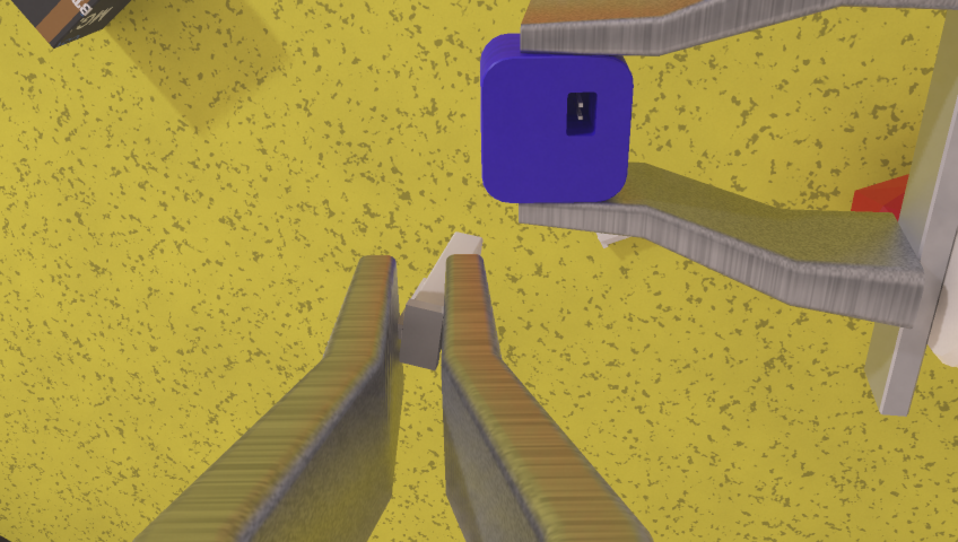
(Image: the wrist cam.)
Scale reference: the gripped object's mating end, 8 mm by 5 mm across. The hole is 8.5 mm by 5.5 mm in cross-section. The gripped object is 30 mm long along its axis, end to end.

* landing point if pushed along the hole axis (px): (466, 194)
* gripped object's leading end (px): (466, 255)
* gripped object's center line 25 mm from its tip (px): (428, 323)
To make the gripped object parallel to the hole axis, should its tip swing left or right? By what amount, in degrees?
left, 12 deg
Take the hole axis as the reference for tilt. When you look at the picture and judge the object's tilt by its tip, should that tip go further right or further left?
The tip should go further left.
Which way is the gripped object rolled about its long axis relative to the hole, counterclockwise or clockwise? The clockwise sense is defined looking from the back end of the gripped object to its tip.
clockwise
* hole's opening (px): (581, 114)
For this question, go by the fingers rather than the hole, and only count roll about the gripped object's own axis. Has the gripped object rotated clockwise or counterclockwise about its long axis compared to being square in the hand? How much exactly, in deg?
clockwise, 9 deg
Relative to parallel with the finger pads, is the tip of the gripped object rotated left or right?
right
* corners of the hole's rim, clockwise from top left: (567, 92), (597, 92), (595, 135), (566, 136)
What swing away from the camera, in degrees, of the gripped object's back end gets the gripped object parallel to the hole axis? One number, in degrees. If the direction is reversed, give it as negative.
6
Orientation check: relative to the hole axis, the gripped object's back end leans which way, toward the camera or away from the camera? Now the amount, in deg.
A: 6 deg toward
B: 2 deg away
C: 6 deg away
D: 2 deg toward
A
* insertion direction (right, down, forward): [-0.01, -0.49, 0.87]
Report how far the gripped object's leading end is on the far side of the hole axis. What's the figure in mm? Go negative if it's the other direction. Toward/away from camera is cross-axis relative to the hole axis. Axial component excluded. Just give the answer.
13.0
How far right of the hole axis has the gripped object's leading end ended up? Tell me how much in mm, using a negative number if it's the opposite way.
-23.2
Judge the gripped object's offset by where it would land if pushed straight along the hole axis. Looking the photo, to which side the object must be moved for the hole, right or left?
Right
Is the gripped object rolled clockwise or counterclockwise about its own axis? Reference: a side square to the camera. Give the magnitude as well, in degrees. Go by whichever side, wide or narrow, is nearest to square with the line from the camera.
counterclockwise, 18 deg
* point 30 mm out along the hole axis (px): (601, 180)
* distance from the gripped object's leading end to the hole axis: 26.6 mm
